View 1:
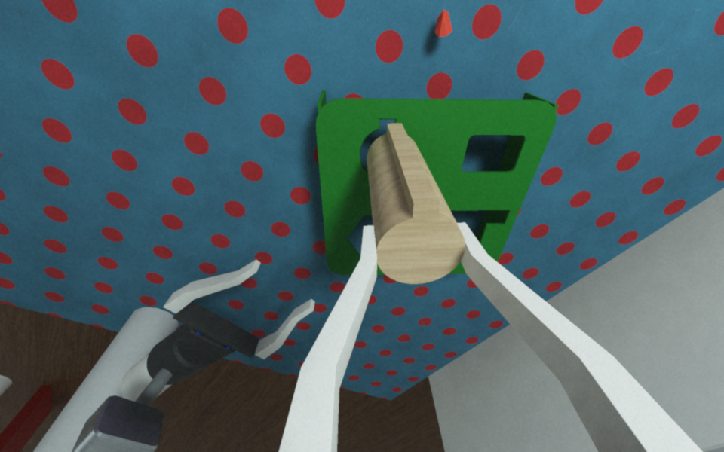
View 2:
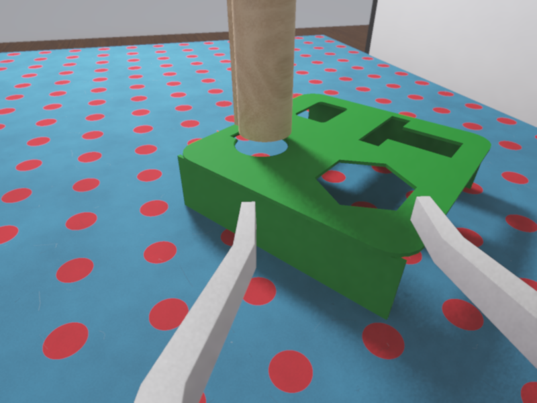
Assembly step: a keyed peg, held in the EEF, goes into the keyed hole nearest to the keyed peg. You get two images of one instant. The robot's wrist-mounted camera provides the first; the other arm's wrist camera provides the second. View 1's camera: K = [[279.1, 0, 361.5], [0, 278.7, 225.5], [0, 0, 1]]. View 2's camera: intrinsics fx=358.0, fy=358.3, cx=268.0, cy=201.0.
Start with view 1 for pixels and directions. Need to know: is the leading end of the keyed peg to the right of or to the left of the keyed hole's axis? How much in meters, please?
Right, 0.0048 m
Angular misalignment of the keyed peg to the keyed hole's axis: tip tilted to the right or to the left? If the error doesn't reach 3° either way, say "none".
none
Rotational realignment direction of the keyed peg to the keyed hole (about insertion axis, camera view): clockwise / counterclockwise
clockwise
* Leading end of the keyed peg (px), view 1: (392, 158)
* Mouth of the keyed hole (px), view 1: (385, 154)
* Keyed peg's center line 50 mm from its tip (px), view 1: (401, 188)
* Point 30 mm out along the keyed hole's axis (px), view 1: (389, 170)
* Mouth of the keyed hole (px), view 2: (261, 143)
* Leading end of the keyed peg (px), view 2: (265, 130)
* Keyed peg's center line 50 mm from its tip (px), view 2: (264, 63)
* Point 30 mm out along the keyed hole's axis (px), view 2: (261, 106)
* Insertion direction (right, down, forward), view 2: [-0.01, 0.82, 0.58]
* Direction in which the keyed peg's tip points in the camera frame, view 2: [0.00, 0.82, 0.58]
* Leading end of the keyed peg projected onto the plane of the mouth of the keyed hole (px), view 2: (265, 141)
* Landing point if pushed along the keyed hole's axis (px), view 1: (391, 154)
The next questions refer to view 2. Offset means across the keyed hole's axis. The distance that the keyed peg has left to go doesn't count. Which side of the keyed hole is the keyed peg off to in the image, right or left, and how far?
Right, 2.9 mm
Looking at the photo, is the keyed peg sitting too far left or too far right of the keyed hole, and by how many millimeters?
Too far right, 2.9 mm
